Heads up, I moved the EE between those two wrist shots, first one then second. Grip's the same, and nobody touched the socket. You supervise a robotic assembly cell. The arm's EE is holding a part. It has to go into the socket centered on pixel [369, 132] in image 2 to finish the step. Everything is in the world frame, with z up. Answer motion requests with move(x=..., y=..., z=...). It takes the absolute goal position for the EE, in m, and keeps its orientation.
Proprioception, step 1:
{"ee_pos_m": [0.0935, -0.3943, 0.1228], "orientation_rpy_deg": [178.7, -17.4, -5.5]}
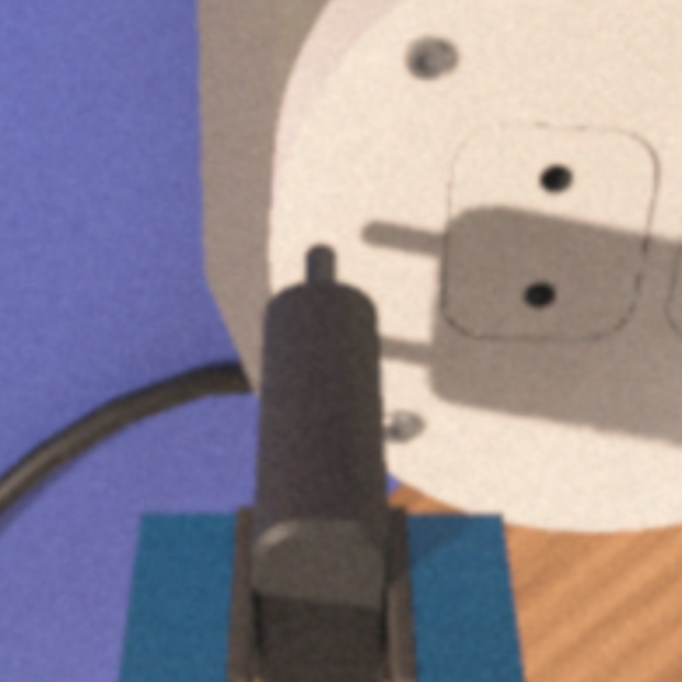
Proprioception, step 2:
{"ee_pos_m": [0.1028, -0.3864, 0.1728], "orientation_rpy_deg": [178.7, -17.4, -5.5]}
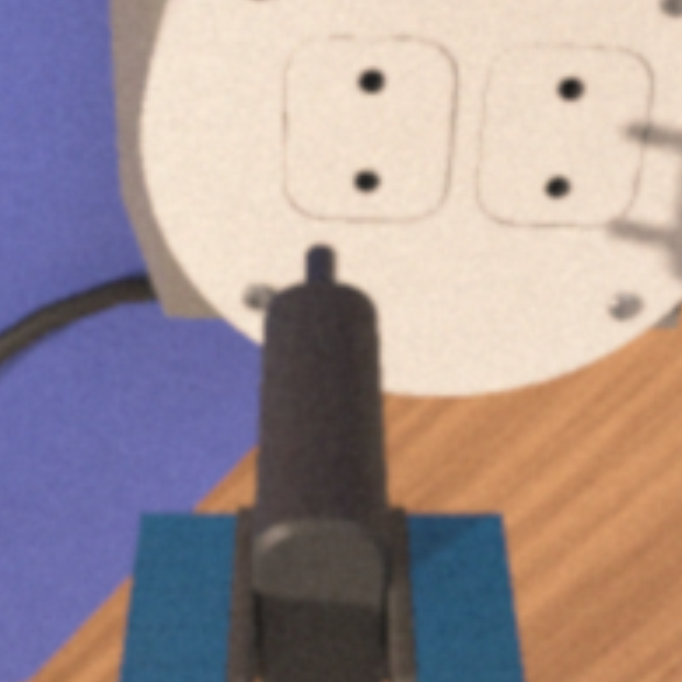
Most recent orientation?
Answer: [178.7, -17.4, -5.5]
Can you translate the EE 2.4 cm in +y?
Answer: move(x=0.1028, y=-0.3624, z=0.1728)
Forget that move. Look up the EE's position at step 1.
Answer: [0.0935, -0.3943, 0.1228]
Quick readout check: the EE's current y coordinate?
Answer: -0.3864 m
